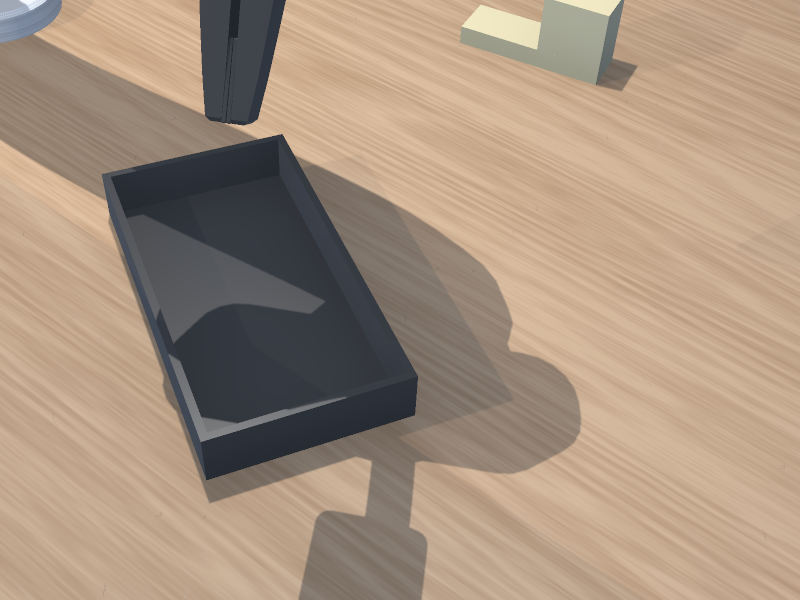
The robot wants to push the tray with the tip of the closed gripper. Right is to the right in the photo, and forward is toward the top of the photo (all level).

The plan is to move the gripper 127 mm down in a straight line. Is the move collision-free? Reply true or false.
true
